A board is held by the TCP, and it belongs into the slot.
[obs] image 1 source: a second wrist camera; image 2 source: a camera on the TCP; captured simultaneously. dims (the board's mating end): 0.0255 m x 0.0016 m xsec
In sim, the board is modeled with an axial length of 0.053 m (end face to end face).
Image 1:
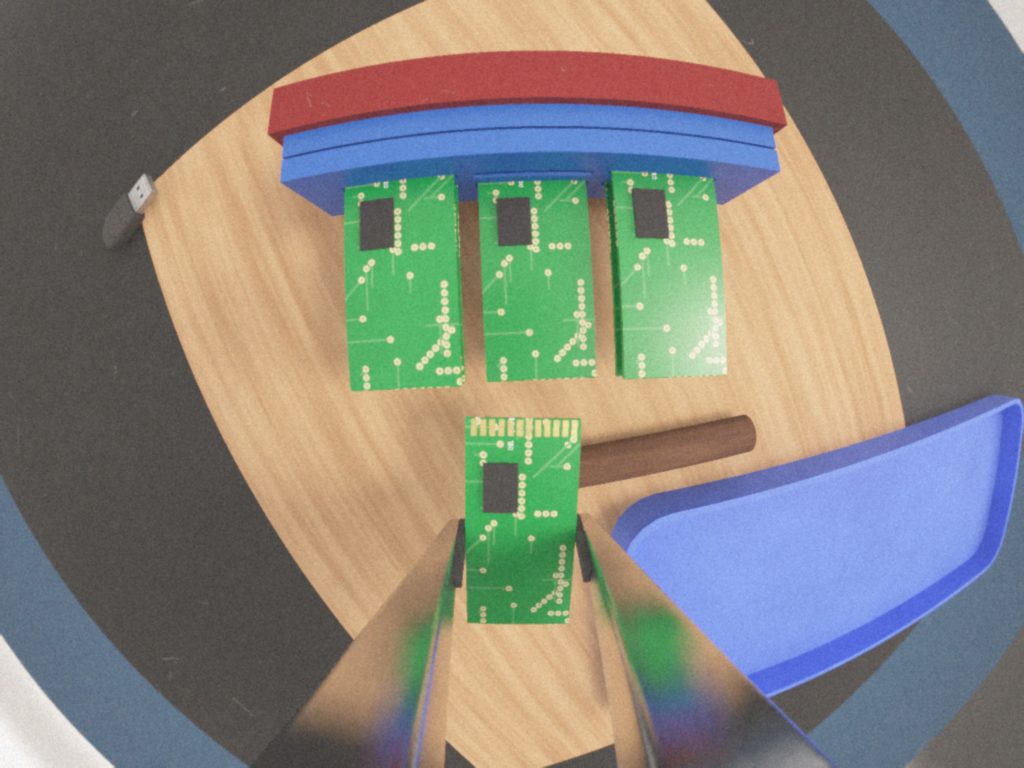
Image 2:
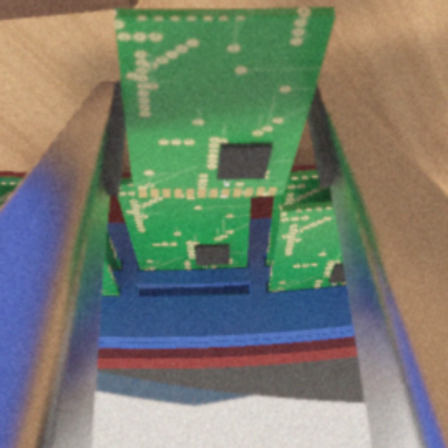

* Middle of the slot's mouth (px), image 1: (533, 173)
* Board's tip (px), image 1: (523, 417)
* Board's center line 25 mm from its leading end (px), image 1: (520, 524)
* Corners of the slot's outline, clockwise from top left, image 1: (474, 173), (592, 171), (590, 174), (475, 177)
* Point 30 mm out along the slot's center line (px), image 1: (540, 304)
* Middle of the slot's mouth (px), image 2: (193, 290)
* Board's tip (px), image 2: (208, 193)
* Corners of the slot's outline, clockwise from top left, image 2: (138, 287), (248, 283), (249, 291), (138, 295)
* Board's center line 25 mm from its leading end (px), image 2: (215, 127)
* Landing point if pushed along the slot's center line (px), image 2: (214, 288)
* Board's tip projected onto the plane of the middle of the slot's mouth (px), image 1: (512, 174)
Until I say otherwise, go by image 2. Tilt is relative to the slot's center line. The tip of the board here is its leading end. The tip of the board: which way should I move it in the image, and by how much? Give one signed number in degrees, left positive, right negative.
-3.3°
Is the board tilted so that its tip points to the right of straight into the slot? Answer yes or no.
no
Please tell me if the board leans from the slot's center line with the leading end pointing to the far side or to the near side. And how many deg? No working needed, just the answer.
Far side, 3.0°
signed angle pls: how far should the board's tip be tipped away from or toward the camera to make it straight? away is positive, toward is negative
-3.0°
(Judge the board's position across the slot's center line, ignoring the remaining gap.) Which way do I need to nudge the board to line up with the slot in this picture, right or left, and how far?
Left, 4.8 mm
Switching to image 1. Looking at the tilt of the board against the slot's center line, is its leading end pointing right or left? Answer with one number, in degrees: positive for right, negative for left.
3.3
